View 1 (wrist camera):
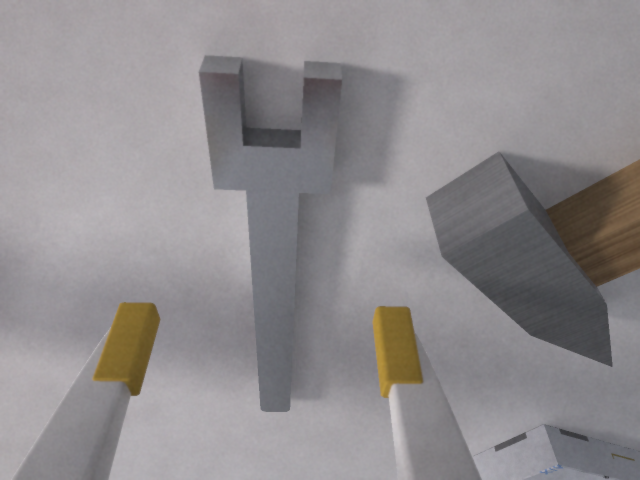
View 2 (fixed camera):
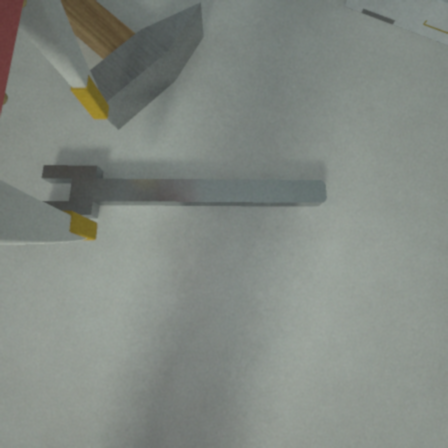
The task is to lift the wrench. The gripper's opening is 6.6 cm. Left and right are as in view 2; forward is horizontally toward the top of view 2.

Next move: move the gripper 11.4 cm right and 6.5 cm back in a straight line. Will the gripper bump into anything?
No
